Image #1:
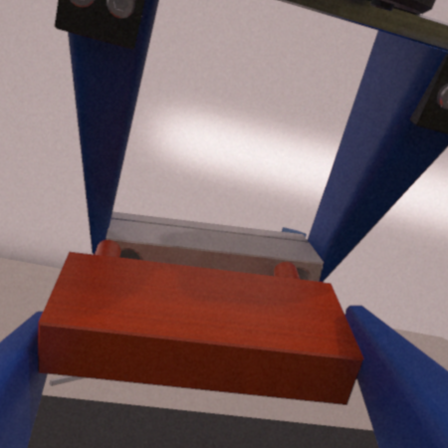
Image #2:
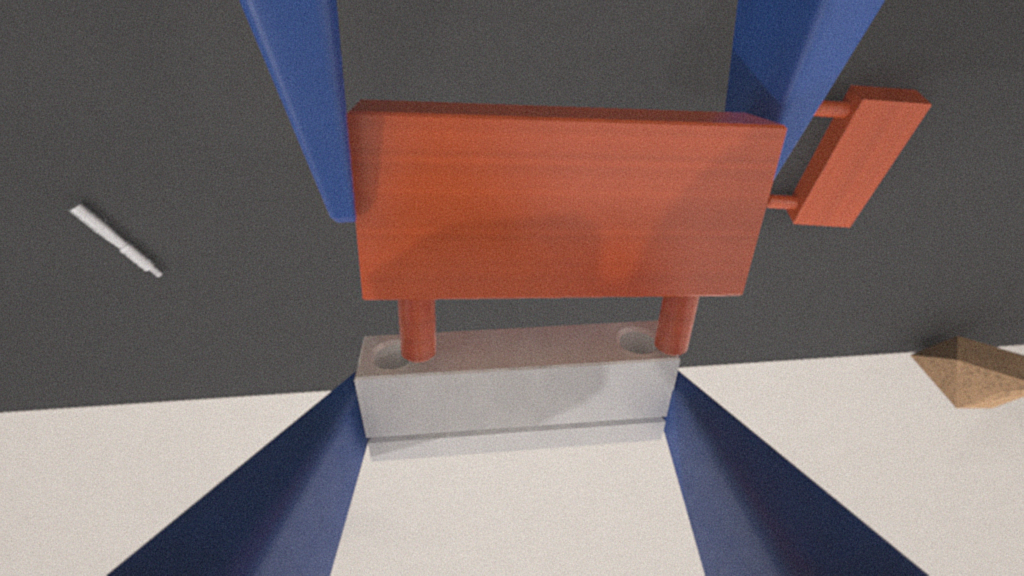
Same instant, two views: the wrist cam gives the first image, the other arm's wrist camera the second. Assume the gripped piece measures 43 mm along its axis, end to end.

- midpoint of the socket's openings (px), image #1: (214, 272)
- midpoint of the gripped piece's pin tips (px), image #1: (198, 259)
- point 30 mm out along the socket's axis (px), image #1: (227, 329)
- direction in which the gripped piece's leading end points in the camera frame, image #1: [-0.01, -0.44, 0.90]
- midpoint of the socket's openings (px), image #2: (518, 346)
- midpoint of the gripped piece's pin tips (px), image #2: (548, 351)
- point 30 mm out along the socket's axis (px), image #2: (520, 202)
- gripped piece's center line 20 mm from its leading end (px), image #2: (557, 252)
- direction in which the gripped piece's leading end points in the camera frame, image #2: [-0.05, 0.89, 0.45]
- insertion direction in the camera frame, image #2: [-0.01, 0.84, 0.55]
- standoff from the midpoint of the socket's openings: 1.6 mm
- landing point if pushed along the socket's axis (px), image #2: (547, 358)
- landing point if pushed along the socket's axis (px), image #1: (197, 257)
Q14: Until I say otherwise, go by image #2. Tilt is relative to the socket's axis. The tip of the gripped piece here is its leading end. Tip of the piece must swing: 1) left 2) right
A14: 2
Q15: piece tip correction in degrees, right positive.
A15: 2
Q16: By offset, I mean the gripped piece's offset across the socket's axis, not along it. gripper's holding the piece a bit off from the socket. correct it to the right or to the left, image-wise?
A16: to the left
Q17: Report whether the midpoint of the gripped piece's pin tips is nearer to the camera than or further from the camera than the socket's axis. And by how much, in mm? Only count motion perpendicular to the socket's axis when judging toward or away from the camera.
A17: 3.0 mm nearer
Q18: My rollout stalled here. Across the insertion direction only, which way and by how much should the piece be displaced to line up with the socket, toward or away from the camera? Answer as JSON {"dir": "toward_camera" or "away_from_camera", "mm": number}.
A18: {"dir": "away_from_camera", "mm": 3.0}
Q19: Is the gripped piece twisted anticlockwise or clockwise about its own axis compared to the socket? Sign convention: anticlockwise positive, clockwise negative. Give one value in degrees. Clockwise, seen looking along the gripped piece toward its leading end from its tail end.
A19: +1
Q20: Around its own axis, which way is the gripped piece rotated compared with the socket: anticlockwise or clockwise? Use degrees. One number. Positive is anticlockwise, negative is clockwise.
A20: +1
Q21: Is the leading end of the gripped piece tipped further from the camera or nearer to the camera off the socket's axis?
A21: nearer
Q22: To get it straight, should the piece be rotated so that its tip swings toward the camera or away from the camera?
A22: Away from the camera
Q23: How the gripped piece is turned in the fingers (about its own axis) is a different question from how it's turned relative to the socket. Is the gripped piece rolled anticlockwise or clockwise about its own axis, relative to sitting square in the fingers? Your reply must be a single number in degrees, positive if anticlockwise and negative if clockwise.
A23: -9
